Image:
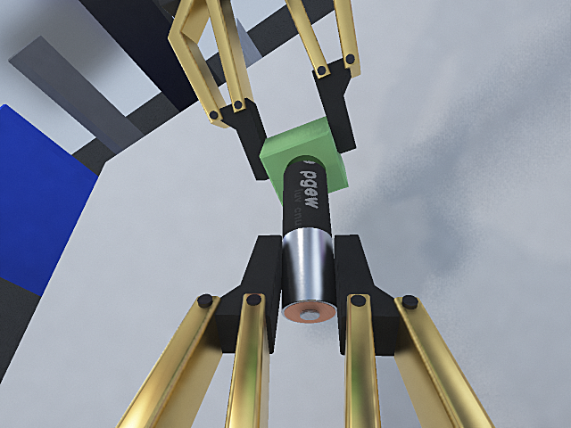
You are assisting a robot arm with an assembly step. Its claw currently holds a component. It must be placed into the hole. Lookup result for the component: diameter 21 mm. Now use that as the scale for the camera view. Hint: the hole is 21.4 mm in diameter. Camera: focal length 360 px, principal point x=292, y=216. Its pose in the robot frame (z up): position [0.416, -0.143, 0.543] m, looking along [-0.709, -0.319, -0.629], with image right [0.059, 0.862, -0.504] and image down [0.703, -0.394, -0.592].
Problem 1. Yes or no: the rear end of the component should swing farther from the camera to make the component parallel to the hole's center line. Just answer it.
no
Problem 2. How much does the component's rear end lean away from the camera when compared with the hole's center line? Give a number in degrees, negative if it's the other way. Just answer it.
22
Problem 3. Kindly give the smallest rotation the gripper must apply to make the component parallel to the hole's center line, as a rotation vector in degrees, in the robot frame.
[-2, -20, 8]
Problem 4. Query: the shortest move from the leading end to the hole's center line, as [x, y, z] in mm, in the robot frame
[0.9, -1.4, -2.8]
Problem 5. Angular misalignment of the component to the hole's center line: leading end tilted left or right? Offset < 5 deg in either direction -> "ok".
ok
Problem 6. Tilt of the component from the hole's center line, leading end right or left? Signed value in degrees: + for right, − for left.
-4
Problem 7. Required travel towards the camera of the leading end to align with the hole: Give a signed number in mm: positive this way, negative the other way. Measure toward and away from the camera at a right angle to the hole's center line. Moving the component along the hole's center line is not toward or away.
-3.3
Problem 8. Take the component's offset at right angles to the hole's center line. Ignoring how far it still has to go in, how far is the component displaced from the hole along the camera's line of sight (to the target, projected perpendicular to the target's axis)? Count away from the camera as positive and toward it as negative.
-3.3 mm
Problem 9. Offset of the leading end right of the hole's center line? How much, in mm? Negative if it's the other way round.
-0.4
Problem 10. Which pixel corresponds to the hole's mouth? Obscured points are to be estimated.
x=305, y=174
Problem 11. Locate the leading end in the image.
x=304, y=176
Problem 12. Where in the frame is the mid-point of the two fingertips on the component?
x=308, y=252
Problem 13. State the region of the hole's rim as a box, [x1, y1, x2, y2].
[284, 155, 326, 193]
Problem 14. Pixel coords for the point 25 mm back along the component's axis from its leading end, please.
x=306, y=216
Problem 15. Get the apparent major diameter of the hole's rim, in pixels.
42
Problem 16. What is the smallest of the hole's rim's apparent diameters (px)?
38
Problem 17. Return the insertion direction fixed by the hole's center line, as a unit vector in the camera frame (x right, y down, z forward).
[0.05, -0.50, 0.86]
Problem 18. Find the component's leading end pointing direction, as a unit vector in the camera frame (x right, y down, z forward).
[-0.01, -0.79, 0.62]
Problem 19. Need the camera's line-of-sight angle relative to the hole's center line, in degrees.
24
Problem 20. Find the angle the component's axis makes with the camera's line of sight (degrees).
45
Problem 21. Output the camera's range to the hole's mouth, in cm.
18.6 cm
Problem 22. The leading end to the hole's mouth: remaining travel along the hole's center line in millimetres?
9.1 mm
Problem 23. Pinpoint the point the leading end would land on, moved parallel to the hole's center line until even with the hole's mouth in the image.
x=305, y=168
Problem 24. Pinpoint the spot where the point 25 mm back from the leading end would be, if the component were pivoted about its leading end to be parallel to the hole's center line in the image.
x=303, y=199
